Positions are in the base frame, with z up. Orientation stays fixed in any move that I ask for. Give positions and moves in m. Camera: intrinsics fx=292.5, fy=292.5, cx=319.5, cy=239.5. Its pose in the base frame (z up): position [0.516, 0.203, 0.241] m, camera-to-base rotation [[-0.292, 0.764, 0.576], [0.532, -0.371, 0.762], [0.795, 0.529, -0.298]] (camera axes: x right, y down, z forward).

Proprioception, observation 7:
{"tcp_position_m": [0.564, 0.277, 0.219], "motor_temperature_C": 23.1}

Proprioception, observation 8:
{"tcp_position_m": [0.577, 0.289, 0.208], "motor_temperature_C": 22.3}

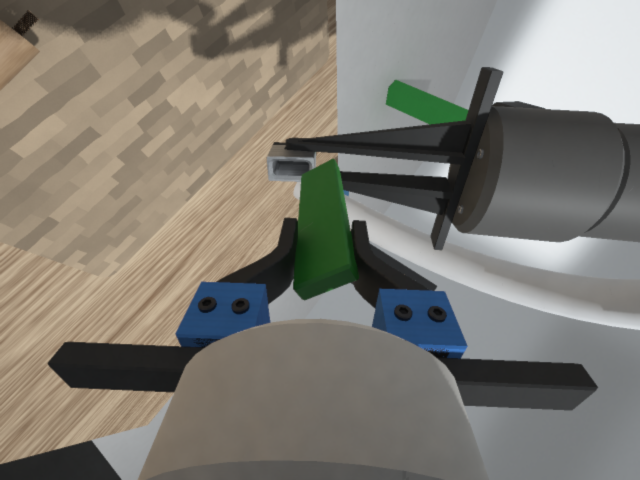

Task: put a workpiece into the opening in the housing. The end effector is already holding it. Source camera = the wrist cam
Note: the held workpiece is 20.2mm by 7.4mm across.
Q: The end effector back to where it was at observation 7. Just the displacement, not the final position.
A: [-0.013, -0.012, 0.011]
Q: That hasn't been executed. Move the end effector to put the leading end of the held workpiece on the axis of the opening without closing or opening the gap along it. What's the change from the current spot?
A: [0.012, -0.008, -0.013]
